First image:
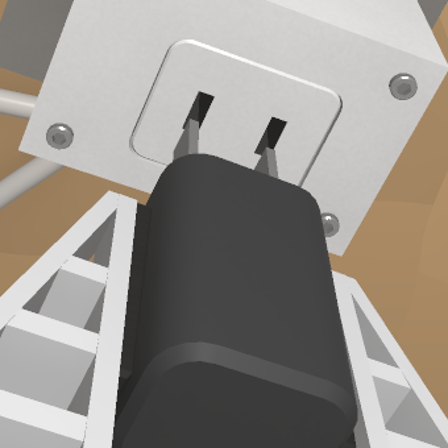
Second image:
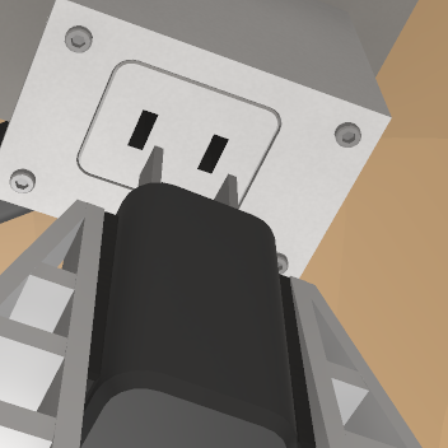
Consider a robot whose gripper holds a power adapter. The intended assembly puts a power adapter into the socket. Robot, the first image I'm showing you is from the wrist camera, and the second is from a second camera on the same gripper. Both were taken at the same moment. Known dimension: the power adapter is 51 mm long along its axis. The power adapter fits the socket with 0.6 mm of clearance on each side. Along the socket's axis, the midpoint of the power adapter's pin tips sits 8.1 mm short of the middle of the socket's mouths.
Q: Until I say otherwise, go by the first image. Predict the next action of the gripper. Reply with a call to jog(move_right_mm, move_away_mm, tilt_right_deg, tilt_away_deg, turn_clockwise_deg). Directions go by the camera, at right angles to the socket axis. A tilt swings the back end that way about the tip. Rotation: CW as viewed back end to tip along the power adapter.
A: jog(1.7, 0.9, -1, 0, -2)
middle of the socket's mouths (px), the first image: (234, 125)
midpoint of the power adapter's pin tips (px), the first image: (224, 149)
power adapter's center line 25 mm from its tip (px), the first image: (228, 261)
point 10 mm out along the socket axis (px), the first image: (235, 161)
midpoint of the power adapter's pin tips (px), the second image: (188, 174)
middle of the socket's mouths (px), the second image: (178, 142)
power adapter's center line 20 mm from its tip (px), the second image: (185, 260)
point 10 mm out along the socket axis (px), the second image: (177, 177)
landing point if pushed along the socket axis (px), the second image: (188, 146)
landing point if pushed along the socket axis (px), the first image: (224, 120)

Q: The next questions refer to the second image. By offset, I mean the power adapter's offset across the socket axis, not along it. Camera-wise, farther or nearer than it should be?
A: Farther

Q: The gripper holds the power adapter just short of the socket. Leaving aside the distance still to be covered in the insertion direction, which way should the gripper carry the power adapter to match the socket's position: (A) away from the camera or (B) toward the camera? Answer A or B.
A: B

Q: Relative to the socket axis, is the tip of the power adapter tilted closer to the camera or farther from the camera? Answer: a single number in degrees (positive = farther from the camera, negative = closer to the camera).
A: 0
